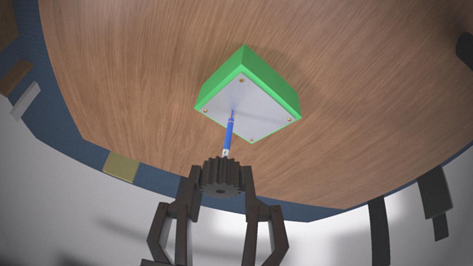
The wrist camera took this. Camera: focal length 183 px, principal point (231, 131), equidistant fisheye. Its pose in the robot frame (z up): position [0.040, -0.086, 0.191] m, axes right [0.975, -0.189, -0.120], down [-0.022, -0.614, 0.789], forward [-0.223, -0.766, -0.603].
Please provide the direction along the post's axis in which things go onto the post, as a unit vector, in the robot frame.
[0.00, 0.00, -1.00]
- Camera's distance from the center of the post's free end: 16.7 cm
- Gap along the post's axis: 11.6 mm
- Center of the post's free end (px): (225, 156)

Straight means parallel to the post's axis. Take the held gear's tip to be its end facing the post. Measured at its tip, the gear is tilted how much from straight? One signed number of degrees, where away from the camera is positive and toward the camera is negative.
+5°

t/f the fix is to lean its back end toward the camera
false
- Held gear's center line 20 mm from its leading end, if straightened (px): (218, 188)

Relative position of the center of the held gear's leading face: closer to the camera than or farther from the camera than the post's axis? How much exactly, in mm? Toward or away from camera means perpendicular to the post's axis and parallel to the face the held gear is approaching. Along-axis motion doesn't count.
Closer, 2.6 mm

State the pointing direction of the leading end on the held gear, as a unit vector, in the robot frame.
[-0.11, -0.06, -0.99]
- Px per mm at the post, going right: 1.1
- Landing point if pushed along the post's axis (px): (223, 155)
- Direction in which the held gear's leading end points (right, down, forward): [0.02, -0.74, 0.67]
